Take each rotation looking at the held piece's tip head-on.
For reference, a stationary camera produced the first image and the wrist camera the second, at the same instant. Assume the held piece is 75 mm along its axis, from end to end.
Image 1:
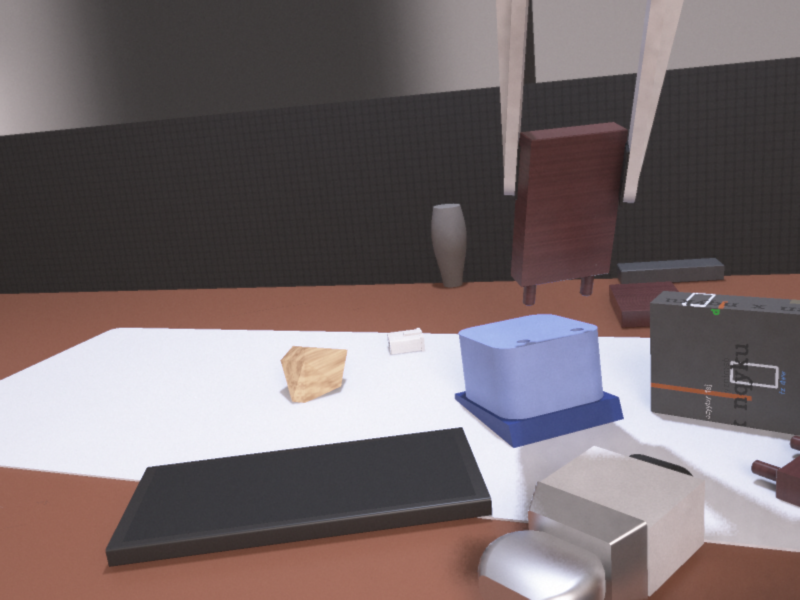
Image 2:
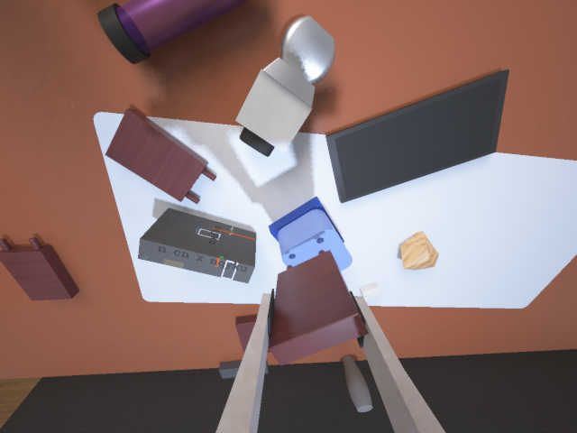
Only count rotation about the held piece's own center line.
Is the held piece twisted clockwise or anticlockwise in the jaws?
clockwise
